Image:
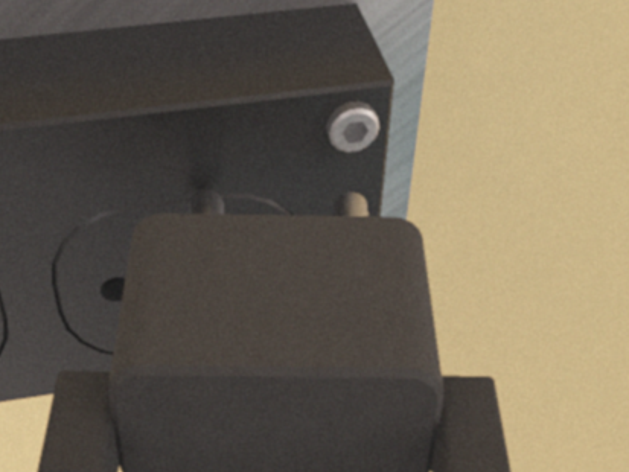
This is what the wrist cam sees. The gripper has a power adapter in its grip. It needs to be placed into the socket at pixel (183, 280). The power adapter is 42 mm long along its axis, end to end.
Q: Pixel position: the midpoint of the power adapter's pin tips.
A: (278, 202)
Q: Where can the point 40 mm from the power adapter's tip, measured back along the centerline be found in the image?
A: (276, 426)
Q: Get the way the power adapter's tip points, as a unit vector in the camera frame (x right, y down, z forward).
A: [0.00, -0.73, 0.68]
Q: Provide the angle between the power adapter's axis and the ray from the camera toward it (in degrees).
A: 36.0 degrees
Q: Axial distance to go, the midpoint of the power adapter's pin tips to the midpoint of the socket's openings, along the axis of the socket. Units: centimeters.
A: 0.37 cm
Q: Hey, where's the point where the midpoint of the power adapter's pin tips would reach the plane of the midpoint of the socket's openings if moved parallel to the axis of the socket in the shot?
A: (272, 185)
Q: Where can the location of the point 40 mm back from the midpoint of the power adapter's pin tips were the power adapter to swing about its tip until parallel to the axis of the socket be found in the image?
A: (354, 433)
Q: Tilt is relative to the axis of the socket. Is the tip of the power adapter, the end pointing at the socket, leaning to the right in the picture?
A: Yes
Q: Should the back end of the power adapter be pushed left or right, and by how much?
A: Right, 11.6°
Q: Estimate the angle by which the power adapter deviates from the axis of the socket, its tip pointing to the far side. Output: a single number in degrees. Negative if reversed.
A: 5.3
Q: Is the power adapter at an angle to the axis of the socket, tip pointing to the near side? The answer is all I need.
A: No
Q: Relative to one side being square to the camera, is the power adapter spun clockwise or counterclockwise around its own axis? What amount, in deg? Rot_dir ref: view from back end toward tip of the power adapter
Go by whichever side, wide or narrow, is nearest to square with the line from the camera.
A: 0.0 degrees
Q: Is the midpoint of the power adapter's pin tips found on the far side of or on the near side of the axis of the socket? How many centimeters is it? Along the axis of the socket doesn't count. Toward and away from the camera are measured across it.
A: Near side, 1.25 cm
